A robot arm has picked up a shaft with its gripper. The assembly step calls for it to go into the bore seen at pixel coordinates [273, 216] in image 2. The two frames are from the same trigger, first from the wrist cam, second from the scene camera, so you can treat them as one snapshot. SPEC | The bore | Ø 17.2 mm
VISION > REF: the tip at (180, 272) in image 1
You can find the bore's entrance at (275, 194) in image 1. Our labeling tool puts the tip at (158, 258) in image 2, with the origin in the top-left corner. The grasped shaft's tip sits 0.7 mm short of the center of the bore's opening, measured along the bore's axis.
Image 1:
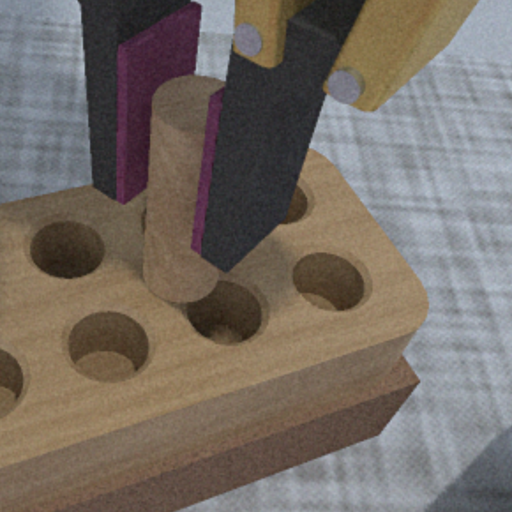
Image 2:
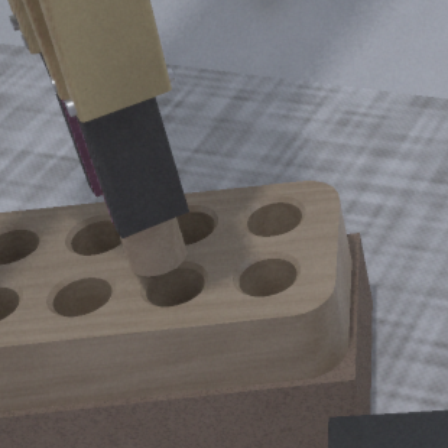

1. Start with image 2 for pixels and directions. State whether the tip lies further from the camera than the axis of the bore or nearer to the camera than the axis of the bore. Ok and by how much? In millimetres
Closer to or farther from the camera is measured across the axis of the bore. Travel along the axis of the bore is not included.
Nearer, 6.5 mm

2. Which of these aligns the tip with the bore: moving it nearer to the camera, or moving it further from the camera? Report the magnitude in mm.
Further, 6.5 mm

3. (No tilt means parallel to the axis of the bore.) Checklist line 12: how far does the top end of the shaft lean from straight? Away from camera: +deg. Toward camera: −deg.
4°
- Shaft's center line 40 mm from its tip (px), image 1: (196, 133)
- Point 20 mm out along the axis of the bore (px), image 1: (295, 134)
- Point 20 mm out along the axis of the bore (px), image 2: (261, 164)
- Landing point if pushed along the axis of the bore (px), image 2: (159, 260)
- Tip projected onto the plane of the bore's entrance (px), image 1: (180, 274)
